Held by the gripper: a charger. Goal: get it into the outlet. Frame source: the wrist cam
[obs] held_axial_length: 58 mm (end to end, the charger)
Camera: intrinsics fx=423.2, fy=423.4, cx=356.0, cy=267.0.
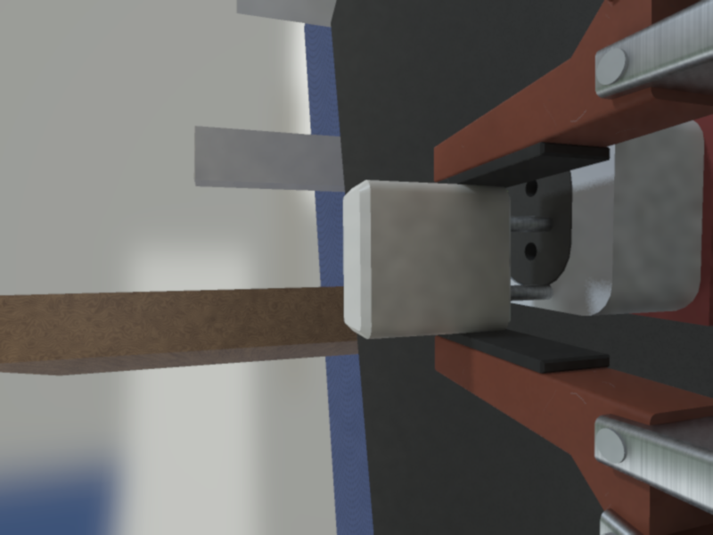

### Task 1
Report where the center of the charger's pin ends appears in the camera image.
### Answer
(548, 258)
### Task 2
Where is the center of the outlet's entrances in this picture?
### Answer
(531, 219)
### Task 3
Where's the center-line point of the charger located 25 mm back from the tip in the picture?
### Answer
(470, 258)
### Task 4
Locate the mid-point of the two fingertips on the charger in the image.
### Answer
(460, 259)
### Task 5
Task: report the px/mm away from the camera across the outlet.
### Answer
2.2
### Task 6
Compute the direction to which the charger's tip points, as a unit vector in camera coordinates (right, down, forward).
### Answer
[0.96, -0.01, 0.28]
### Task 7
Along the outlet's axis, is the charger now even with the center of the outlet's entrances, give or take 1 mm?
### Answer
Yes
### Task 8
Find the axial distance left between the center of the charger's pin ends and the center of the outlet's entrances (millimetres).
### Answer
0
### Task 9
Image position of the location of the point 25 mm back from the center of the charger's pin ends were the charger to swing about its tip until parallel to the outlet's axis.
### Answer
(470, 258)
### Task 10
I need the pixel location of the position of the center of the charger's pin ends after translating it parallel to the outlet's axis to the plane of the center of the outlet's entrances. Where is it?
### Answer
(549, 258)
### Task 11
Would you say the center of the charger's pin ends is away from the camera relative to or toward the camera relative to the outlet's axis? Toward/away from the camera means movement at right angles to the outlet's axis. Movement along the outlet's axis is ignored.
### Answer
Toward
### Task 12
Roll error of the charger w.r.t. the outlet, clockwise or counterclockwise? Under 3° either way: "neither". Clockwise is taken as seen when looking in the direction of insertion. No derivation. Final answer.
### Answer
neither
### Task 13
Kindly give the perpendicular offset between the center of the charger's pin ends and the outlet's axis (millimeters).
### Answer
14
